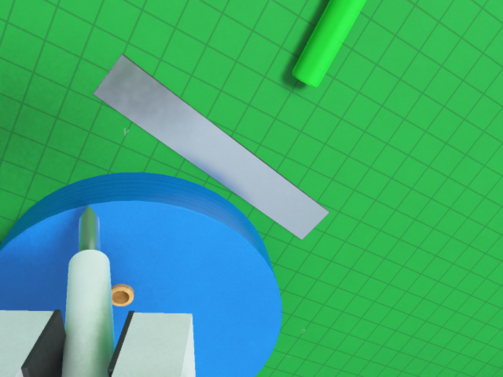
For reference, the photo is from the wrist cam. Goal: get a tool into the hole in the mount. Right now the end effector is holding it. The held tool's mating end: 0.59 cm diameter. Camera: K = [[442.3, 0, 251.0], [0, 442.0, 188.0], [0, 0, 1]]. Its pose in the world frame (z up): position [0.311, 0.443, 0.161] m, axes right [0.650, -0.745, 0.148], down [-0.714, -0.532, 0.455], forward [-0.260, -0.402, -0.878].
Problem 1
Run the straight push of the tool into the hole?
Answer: Not yet. Tilt the tool's back end 9° left, pivoting on its tip. Move the tool 17.6 mm right and 37.0 mm away from the camera. Then slide it straight in.
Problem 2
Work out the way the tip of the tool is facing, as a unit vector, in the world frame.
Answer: [-0.09, 0.14, -0.99]
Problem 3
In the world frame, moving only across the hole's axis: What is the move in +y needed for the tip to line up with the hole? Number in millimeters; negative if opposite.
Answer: -30.3
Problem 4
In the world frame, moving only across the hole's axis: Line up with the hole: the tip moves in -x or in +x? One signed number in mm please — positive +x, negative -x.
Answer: -27.7
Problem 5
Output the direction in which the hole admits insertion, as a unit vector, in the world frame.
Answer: [0.00, 0.00, -1.00]
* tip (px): (89, 206)
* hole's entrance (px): (120, 297)
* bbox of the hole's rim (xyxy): [112, 290, 129, 303]
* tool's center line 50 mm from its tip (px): (89, 310)
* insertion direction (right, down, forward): [-0.15, -0.45, 0.88]
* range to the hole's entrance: 17.9 cm
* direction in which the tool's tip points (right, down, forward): [-0.31, -0.46, 0.83]
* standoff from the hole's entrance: 1.4 mm
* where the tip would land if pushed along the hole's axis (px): (90, 204)
